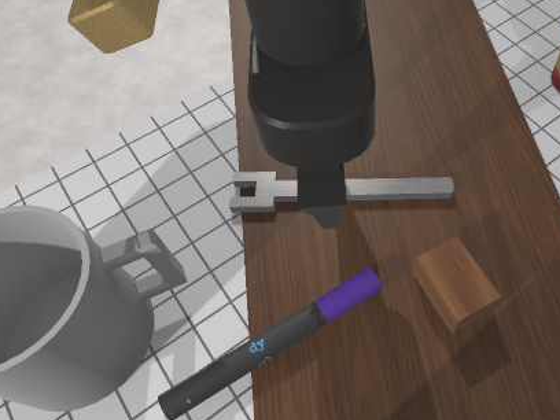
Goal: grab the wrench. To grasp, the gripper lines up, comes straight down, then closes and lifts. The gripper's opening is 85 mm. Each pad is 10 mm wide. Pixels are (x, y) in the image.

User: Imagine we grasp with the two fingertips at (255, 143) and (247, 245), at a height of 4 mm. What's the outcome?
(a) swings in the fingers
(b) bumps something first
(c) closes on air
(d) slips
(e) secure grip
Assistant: e
